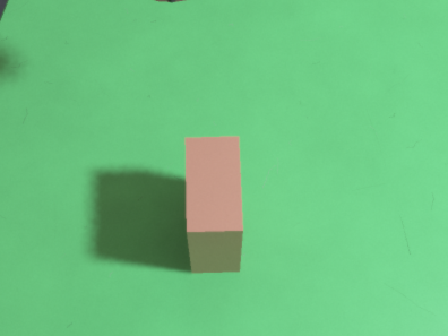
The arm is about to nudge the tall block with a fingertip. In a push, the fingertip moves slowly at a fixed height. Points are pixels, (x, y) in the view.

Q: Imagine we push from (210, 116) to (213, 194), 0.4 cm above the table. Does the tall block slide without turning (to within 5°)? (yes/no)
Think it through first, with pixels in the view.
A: In the view, it goes mostly down.
The center of mass is at (214, 208). Projected to the push's height, it's at (214, 227).
The push's line passes through the center of mass.
Pushing down, through the center of mass, slides it with almost no turn.
Answer: yes
